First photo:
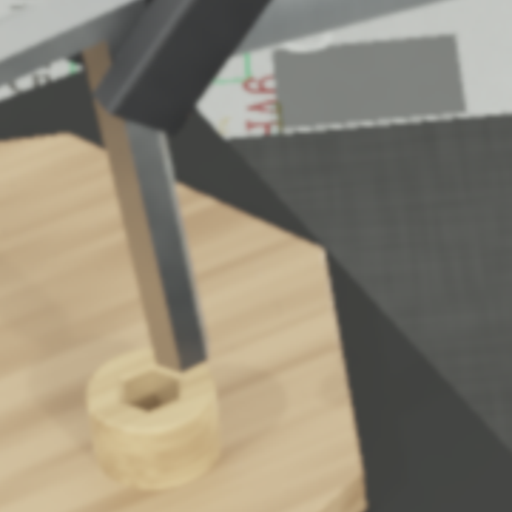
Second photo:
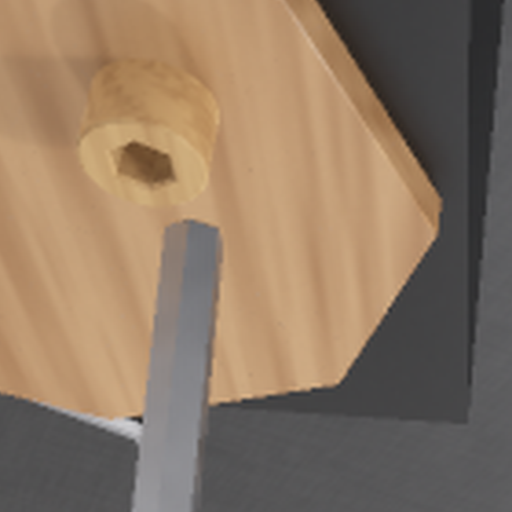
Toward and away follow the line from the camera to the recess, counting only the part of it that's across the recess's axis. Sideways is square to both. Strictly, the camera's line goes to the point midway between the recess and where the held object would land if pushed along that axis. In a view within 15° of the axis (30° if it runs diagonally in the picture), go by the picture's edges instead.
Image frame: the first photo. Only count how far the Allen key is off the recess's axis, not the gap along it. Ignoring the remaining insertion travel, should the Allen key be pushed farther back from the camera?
Yes.
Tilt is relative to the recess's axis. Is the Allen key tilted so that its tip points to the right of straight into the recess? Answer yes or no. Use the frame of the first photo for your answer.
yes
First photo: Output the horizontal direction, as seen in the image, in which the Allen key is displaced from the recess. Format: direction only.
right
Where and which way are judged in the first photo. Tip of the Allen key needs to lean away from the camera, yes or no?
No
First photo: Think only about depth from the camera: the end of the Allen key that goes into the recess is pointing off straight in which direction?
Away from the camera
